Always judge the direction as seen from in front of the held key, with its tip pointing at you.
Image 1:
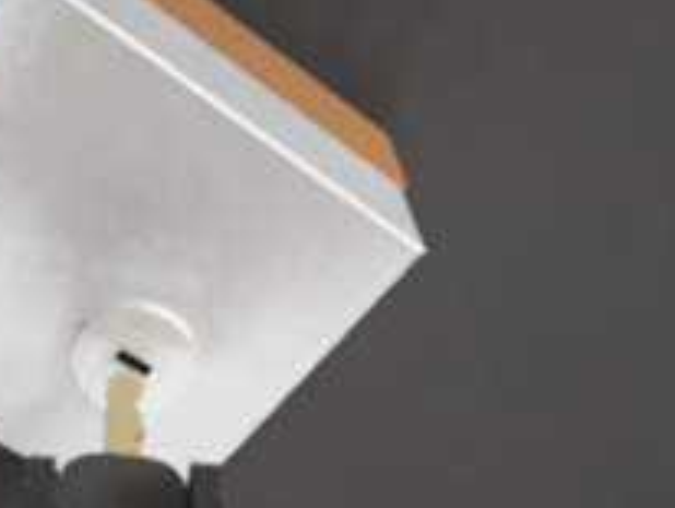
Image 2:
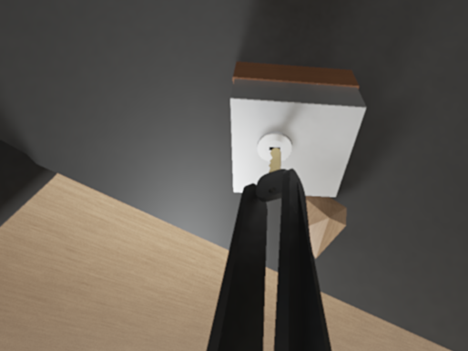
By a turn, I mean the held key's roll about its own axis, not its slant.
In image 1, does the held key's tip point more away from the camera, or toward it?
Away
